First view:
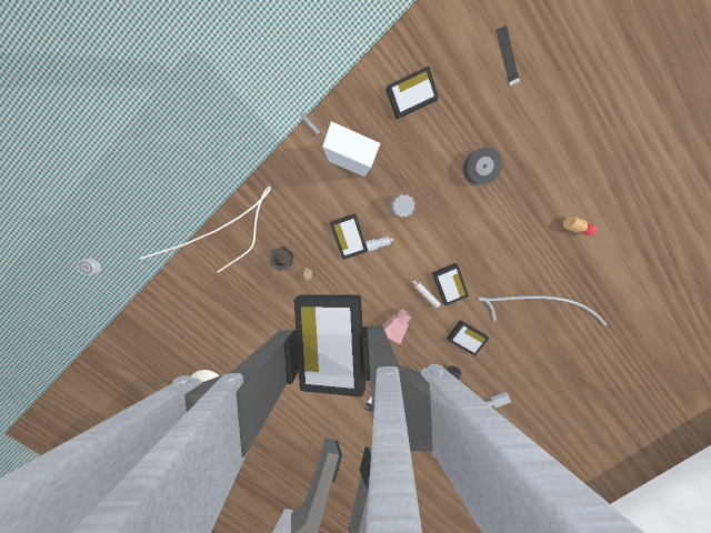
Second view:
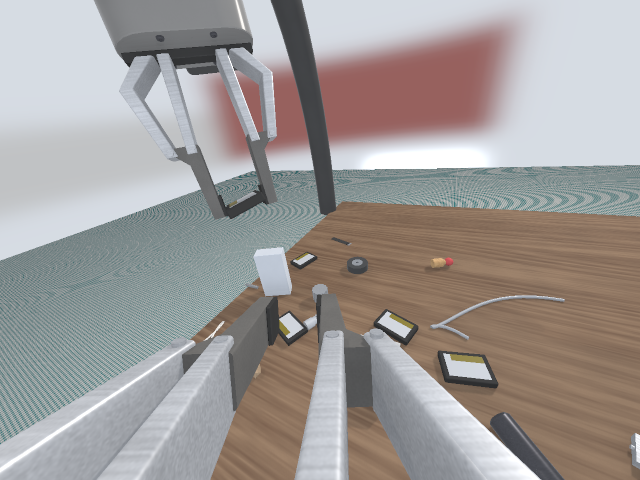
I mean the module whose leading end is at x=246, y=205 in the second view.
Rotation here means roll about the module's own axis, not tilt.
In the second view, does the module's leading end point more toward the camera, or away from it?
toward
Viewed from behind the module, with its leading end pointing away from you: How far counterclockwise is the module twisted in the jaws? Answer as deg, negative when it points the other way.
-13
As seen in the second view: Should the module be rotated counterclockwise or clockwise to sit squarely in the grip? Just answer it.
clockwise
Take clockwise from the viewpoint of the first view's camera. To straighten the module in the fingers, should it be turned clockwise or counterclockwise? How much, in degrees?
counterclockwise, 13 degrees
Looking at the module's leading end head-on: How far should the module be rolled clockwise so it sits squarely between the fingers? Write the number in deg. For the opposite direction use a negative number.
+13
